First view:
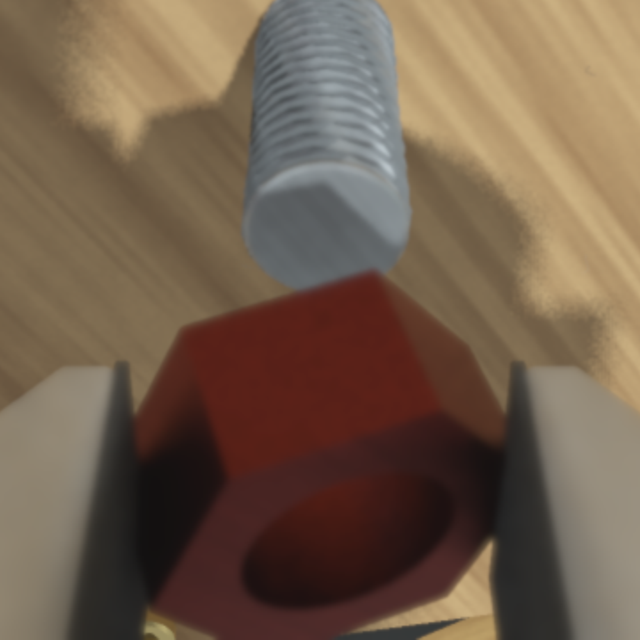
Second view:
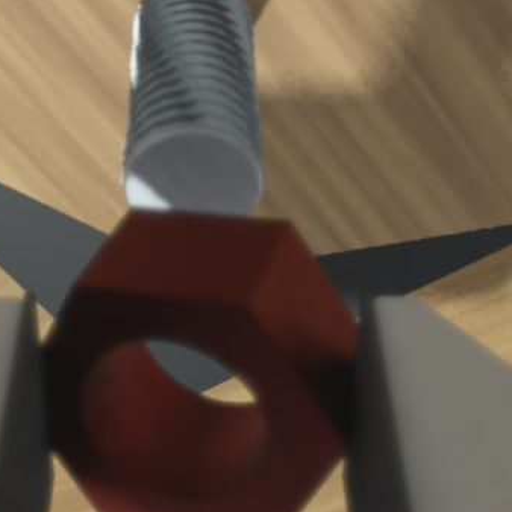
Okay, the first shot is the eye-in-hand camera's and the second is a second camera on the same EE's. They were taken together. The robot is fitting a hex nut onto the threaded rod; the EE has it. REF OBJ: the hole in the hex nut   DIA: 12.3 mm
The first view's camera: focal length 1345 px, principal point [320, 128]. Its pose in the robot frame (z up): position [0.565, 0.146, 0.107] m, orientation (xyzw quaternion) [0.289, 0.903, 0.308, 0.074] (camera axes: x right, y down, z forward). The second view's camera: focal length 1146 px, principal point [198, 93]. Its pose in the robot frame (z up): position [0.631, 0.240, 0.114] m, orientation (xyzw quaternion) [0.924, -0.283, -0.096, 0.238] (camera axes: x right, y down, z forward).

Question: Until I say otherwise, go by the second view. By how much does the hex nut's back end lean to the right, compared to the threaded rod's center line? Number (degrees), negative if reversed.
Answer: -18
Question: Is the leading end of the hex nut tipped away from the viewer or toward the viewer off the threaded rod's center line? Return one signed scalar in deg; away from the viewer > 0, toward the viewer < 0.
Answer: 9
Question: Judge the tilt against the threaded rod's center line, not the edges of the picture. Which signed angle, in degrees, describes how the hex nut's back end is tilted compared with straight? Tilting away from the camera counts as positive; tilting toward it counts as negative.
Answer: -9°
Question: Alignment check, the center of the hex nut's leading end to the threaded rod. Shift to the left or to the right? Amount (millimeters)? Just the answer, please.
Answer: left, 2.0 mm
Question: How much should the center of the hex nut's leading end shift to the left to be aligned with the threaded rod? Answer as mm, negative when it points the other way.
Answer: 2.0
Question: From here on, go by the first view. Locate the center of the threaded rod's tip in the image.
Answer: [326, 233]
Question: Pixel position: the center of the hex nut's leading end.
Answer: [293, 397]
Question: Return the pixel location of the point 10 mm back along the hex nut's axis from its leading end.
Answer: [348, 541]
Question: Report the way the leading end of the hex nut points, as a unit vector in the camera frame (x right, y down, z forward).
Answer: [-0.31, -0.63, 0.71]
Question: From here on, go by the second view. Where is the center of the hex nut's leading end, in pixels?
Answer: [220, 330]
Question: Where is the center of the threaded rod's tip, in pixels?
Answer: [192, 187]
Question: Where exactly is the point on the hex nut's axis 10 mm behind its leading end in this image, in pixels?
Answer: [173, 422]
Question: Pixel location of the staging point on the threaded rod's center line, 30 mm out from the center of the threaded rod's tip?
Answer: [190, 496]
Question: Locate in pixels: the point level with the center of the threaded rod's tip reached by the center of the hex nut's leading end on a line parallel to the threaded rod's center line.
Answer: [217, 188]
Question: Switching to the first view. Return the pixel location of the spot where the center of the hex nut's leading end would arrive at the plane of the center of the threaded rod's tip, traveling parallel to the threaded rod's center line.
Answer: [297, 231]
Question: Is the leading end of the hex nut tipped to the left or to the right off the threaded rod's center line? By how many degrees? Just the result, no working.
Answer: left, 18°
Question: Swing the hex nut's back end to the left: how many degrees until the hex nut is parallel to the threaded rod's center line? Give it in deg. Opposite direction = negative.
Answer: 18
